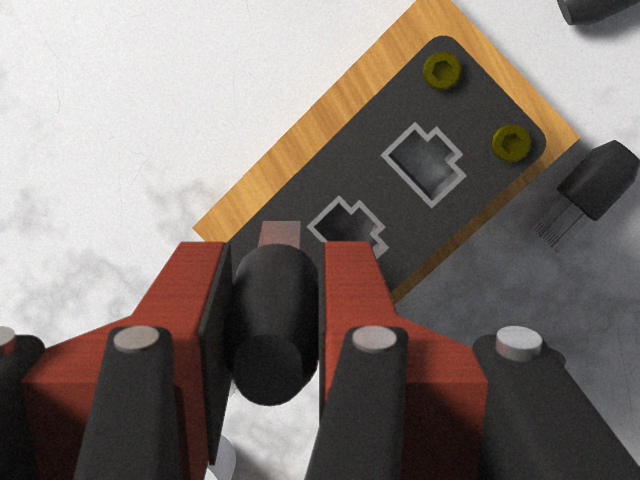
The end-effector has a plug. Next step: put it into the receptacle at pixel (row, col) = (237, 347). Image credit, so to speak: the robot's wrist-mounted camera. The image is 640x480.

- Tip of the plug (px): (282,250)
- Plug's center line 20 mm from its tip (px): (276,304)
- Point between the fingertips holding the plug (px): (276,300)
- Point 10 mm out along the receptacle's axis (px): (342,245)
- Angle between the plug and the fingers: 0°
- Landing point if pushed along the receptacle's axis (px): (292,241)
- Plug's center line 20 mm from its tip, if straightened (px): (258,273)
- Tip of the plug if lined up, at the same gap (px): (342,245)

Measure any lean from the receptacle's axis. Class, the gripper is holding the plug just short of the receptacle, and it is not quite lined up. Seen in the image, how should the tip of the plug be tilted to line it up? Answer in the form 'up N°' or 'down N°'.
down 14°

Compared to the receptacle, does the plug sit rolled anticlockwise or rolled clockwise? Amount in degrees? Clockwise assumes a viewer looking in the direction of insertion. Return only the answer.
45° clockwise

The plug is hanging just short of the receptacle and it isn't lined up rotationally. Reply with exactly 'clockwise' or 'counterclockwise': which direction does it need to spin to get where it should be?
counterclockwise

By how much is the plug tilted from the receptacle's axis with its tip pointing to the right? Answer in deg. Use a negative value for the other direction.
-7

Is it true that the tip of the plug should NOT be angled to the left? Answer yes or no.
yes

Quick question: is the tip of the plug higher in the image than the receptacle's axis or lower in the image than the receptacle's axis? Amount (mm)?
1.2 mm lower

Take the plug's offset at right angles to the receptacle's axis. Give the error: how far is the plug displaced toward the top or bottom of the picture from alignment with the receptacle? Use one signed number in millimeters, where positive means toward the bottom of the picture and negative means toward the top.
+1.2 mm
